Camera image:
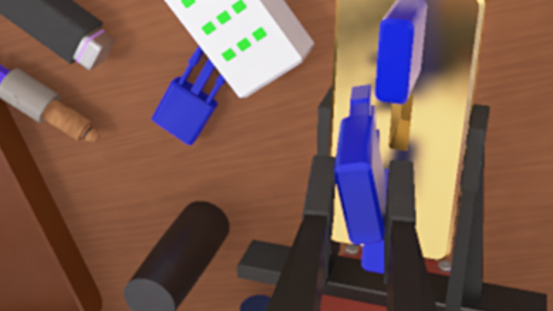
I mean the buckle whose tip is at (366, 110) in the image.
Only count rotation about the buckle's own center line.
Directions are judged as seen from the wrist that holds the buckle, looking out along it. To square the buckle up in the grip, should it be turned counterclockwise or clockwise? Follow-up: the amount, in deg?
clockwise, 13°
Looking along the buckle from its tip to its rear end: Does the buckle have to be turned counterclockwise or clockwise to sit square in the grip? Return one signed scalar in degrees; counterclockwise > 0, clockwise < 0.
13
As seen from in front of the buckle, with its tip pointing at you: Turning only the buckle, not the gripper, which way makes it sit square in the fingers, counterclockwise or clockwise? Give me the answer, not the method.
counterclockwise
